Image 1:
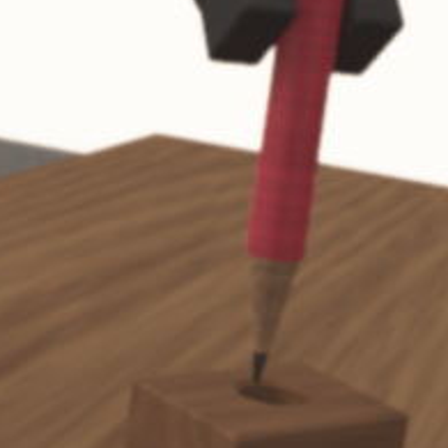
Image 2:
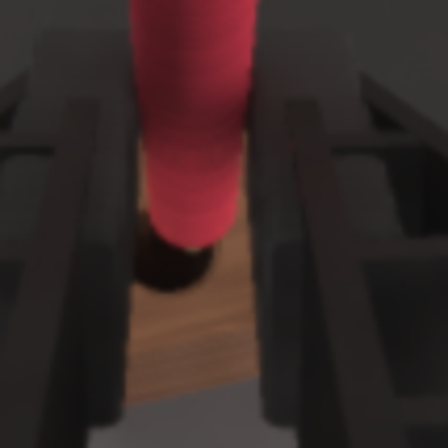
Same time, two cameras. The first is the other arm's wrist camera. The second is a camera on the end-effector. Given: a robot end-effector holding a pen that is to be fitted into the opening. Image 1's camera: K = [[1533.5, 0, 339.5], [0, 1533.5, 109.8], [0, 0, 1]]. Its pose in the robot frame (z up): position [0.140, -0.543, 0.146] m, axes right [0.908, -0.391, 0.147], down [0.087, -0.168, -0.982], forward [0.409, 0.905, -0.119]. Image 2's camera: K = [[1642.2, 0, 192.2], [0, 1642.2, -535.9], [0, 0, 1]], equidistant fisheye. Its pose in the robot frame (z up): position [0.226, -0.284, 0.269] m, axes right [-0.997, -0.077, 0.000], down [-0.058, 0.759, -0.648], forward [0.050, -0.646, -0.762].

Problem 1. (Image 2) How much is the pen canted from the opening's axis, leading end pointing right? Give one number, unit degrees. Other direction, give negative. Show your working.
Leading end at [192, 248]
50 mm back along its center line: [192, 127]
If it were straight, that would be at [192, 127]
The difference has a component of 0.0 px right
At about 11.11 px/mm, that's 0.0 / 11.11 = 0.0 mm
Its back end leans asin(0.0 / 50) = 0° that way
So: 0
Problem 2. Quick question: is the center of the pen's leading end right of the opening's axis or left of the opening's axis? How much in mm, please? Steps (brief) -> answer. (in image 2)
Leading end at [192, 248], opening at [166, 246]
Gap along the axis ≈ 1.3 mm
Pushed straight in, it lands at [192, 251]
Its miss has a component of 26.4 px right
Scale that way ≈ 8.46 px/mm
Offset = 26.4 / 8.46 = 3.1 mm
So: right, 3.1 mm
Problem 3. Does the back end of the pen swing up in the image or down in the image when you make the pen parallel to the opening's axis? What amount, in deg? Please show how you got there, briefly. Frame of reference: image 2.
Leading end at [192, 248]
50 mm back along its center line: [192, 127]
If it were straight, that would be at [192, 127]
The difference has a component of 0.0 px up in the image
At about 10.32 px/mm, that's 0.0 / 10.32 = 0.0 mm
Its back end leans asin(0.0 / 50) = 0° that way
So: 0°
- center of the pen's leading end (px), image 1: [255, 382]
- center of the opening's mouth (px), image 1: [274, 391]
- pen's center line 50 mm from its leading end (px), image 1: [302, 66]
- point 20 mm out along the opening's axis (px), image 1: [292, 267]
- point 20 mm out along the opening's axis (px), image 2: [163, 205]
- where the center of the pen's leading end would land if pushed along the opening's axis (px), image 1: [254, 390]
